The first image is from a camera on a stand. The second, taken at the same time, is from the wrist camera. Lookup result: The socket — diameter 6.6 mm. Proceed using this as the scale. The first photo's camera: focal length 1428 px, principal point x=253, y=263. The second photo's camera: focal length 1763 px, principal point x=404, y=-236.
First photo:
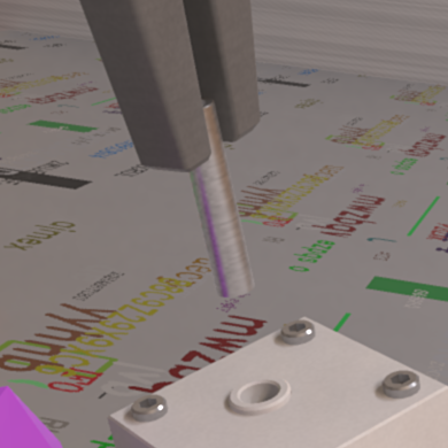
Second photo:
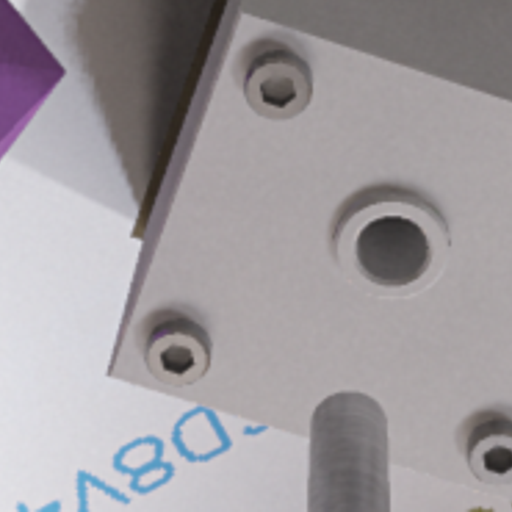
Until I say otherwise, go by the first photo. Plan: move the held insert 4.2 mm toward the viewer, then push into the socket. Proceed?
Not yet. That move goes the wrong way. Swing the held insert's rear end 2.5° toward the viewer, pivoting on its tip. Move the held insert 4.2 mm away from the viewer. Then push it straight in.
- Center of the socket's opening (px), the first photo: x=258, y=391
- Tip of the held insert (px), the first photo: x=235, y=288
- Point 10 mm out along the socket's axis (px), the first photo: x=247, y=339
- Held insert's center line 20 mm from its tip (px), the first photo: x=208, y=170
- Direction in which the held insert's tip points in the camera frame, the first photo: [0.20, 0.90, 0.38]
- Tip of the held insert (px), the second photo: x=348, y=425
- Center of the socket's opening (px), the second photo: x=391, y=250
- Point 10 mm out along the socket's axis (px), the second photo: x=391, y=313
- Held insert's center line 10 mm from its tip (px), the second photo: x=348, y=507
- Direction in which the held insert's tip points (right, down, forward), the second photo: [-0.03, -0.23, 0.97]
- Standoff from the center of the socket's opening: 21.4 mm
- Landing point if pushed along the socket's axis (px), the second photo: x=355, y=276
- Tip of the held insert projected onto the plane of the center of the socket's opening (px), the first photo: x=260, y=404
